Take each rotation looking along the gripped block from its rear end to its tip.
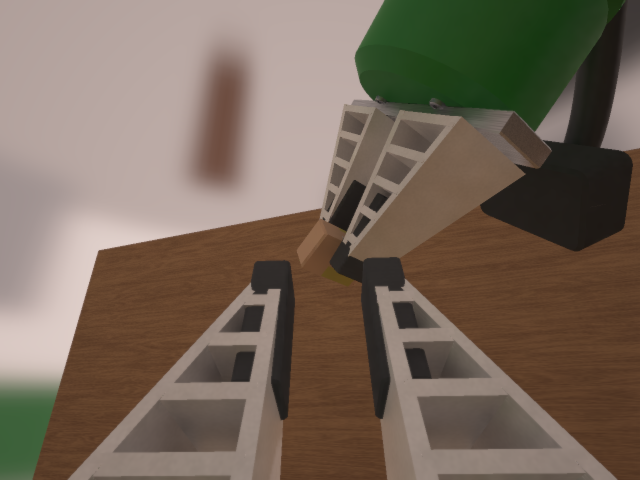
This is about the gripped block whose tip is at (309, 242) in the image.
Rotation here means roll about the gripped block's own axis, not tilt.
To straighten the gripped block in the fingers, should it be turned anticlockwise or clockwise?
Clockwise
